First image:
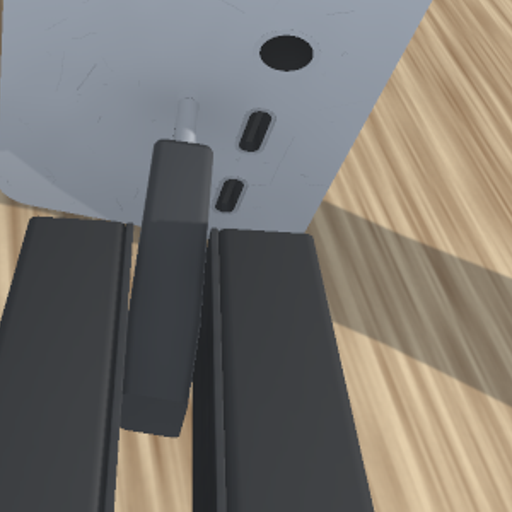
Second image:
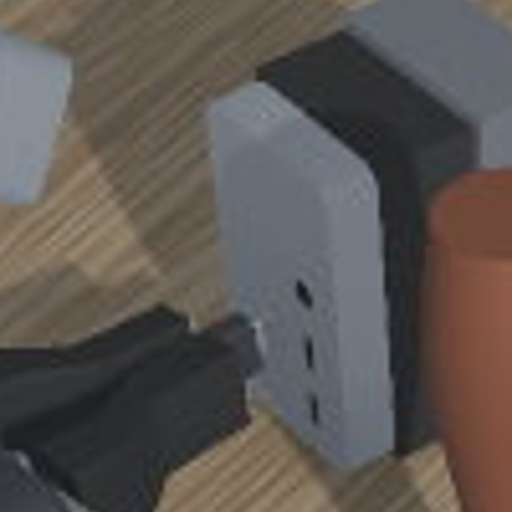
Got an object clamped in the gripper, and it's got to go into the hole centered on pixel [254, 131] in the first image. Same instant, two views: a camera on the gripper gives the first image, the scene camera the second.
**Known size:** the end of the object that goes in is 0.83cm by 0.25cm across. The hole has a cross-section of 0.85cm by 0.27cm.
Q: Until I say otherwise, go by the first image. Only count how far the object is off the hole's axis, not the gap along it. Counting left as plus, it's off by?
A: 8.5 mm

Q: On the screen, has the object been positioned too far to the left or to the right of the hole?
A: It has been positioned too far to the left.

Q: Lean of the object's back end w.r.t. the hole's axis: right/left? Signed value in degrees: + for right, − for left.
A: -1

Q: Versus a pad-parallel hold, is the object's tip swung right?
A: Yes

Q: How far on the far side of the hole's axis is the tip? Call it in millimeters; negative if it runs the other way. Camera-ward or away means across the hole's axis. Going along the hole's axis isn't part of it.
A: -4.2

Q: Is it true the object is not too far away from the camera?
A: Yes

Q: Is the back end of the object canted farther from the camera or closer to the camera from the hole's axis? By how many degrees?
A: Farther, 4°

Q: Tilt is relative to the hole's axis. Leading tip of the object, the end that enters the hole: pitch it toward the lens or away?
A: Away

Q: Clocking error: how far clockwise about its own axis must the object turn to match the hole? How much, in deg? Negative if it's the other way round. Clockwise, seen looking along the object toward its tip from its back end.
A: +5

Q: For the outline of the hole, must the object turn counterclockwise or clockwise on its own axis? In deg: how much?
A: Clockwise, 5°
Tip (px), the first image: (186, 116)
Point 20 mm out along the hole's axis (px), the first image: (253, 297)
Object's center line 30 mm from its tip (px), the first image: (152, 411)
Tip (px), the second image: (278, 325)
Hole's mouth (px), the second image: (309, 353)
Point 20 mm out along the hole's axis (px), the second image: (231, 391)
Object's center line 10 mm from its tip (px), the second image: (239, 346)
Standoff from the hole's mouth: 1.6 mm
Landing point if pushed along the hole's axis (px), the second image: (284, 322)
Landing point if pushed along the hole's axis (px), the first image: (187, 105)

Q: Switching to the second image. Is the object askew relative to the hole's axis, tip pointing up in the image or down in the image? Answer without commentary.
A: Up
